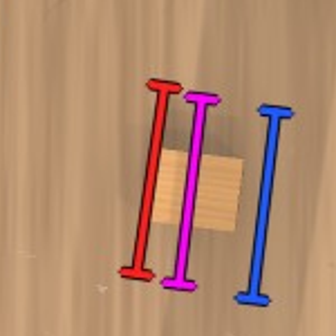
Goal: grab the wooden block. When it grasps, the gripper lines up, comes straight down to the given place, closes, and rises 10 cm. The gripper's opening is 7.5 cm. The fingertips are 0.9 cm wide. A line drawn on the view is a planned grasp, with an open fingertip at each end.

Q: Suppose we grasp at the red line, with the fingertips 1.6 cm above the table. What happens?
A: It's held firmly, and lifts cleanly.
